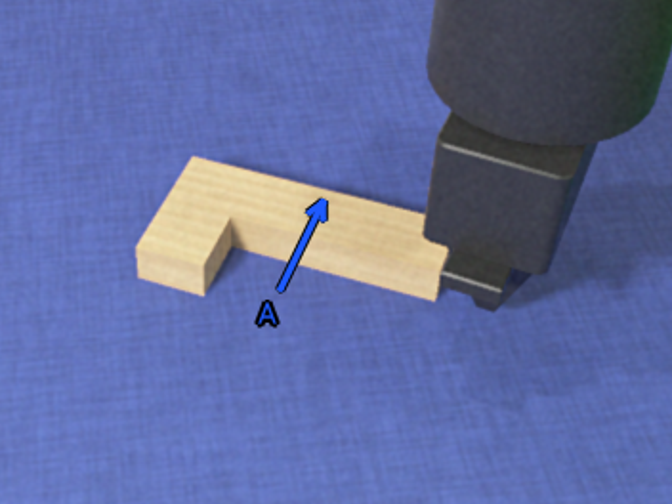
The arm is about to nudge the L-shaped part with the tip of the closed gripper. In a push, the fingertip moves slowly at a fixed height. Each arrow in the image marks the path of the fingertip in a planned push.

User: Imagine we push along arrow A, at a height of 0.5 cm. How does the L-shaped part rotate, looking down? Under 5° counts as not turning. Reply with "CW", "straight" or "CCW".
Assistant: CCW

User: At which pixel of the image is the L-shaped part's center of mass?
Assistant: (283, 230)

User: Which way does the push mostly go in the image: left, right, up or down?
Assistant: up

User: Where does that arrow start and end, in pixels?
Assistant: From (280, 289) to (322, 202)
